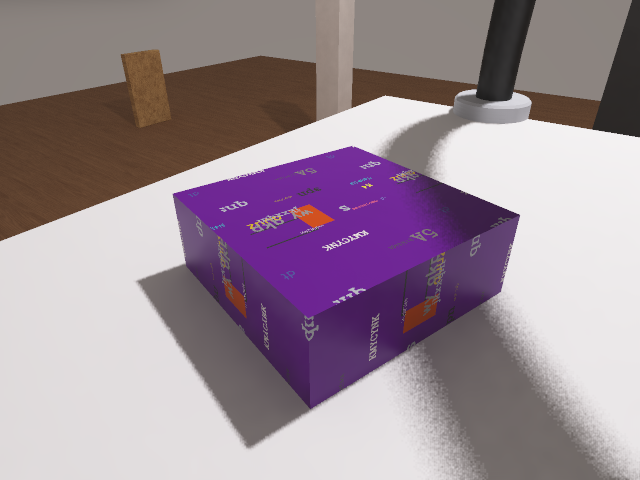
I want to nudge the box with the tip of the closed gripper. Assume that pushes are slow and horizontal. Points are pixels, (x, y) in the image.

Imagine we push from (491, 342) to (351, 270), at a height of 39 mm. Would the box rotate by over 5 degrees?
Yes.
